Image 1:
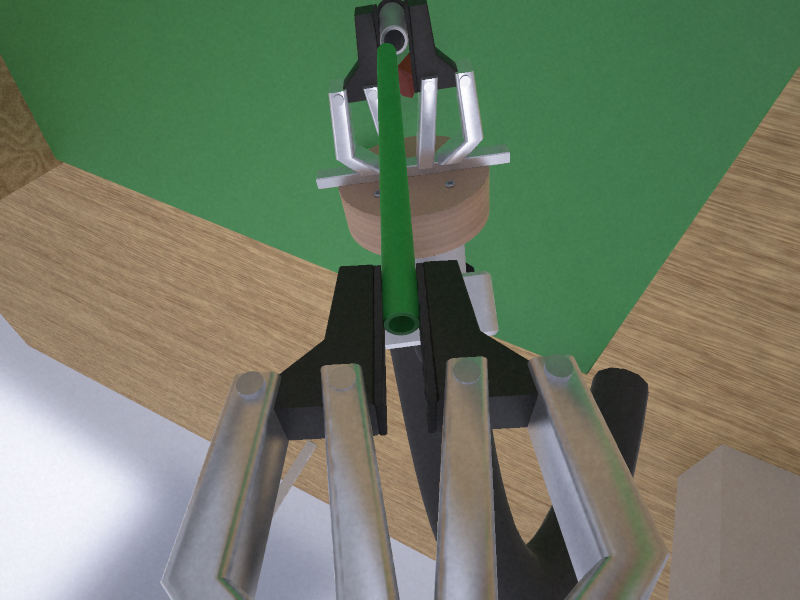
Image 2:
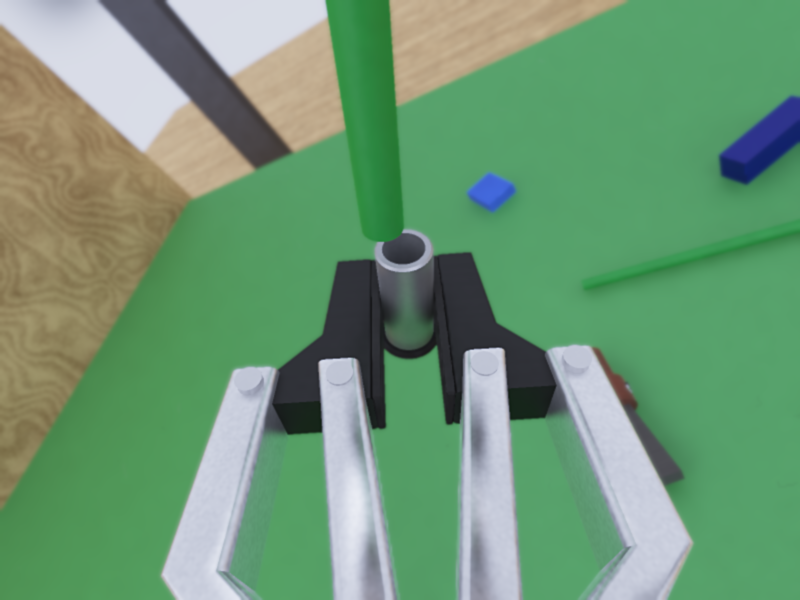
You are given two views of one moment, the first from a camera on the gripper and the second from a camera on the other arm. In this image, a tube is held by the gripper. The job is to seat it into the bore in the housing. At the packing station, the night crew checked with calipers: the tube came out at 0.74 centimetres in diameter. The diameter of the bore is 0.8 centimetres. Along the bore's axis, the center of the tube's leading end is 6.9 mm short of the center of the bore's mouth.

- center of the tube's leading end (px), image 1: x=386, y=53
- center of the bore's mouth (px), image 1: x=394, y=40
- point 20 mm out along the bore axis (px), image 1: x=396, y=62
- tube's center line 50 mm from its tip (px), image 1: x=390, y=119
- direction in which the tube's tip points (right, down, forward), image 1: [-0.04, -0.74, 0.67]
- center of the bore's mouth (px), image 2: x=403, y=248
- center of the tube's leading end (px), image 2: x=382, y=226
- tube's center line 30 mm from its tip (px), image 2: x=362, y=44
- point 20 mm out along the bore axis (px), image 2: x=397, y=154
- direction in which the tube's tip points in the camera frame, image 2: [0.05, 0.62, 0.78]
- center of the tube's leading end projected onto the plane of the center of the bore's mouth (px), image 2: x=385, y=254
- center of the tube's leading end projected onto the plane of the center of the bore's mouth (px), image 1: x=386, y=45
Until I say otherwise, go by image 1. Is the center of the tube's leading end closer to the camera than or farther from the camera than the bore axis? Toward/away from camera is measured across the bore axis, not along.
farther
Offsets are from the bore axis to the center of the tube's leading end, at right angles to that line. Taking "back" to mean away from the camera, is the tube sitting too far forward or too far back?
too far back
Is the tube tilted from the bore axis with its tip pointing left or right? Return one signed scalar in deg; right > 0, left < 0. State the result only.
0.0
